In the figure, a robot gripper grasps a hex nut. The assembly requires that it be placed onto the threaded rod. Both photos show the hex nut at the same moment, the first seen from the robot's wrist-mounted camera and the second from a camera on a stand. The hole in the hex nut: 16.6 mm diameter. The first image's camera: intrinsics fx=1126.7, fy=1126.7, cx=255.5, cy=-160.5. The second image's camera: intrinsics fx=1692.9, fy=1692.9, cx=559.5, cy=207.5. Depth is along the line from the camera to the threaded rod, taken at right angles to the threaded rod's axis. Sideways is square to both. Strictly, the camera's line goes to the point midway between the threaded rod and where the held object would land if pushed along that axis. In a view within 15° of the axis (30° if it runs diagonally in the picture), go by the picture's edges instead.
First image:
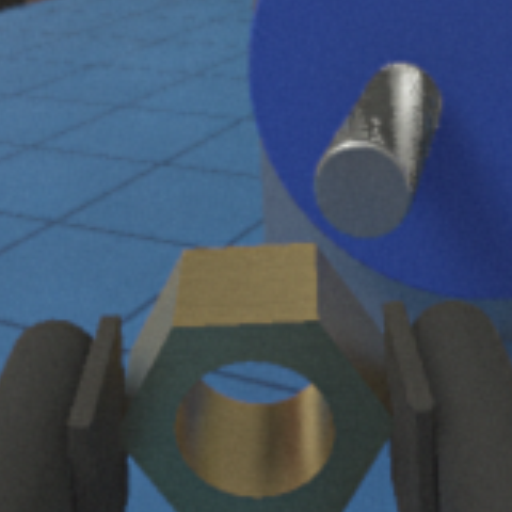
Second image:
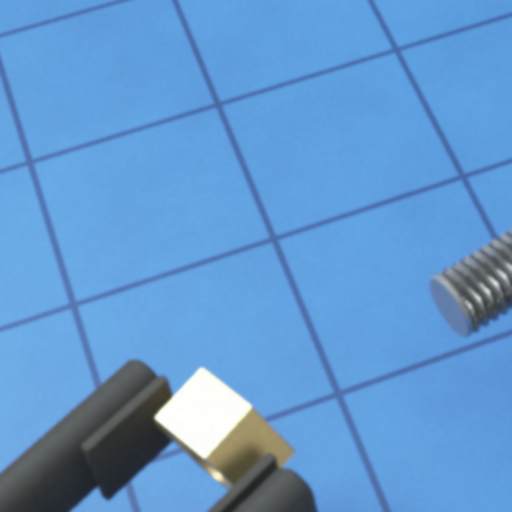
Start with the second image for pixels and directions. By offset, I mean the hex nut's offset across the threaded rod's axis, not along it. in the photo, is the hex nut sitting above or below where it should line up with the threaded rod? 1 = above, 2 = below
1
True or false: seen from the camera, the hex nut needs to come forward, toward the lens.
True
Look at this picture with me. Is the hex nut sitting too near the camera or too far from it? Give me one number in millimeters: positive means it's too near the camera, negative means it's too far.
-3.3 mm
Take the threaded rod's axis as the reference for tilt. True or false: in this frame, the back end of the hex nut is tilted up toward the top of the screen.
False
